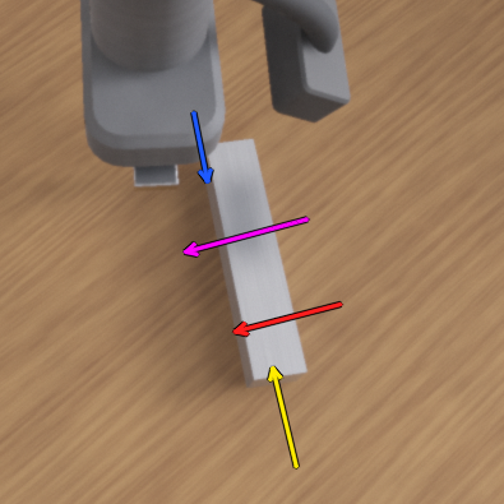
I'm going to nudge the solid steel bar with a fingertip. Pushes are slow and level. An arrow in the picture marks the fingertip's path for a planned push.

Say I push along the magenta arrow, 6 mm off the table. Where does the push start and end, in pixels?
From (306, 219) to (185, 251)

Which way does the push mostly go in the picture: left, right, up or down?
left

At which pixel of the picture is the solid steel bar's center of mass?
(250, 259)

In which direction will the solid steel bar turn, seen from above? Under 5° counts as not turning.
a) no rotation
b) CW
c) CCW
c
